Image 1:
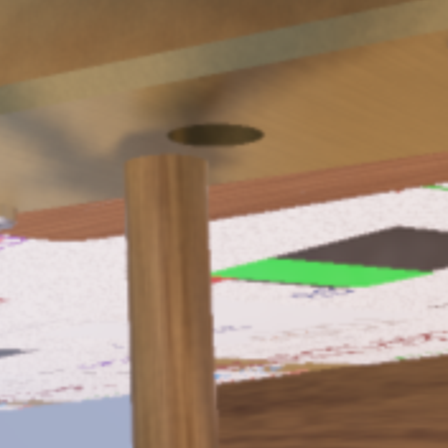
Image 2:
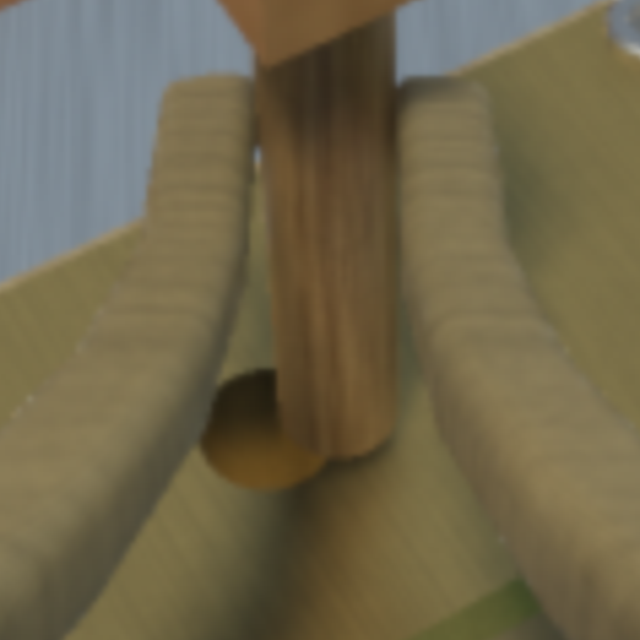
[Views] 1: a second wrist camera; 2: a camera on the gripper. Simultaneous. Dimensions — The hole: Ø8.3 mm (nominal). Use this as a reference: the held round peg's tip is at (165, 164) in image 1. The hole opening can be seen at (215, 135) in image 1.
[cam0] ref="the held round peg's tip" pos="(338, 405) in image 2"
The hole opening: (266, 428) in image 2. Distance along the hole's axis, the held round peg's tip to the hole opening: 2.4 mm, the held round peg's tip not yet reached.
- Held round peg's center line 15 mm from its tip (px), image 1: (171, 339)
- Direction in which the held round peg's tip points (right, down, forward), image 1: [-0.04, -0.99, 0.15]
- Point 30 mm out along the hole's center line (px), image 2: (258, 119)
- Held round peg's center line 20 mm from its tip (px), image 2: (330, 205)
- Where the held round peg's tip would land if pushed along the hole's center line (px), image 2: (338, 426)
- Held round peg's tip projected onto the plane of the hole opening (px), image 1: (164, 137)
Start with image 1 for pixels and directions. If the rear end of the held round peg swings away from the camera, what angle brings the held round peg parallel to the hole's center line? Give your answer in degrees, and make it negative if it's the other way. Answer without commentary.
0
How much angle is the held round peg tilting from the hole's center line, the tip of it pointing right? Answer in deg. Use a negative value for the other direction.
-2
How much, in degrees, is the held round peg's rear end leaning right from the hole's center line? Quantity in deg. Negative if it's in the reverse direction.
2
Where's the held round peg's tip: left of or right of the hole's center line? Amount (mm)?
4 mm left
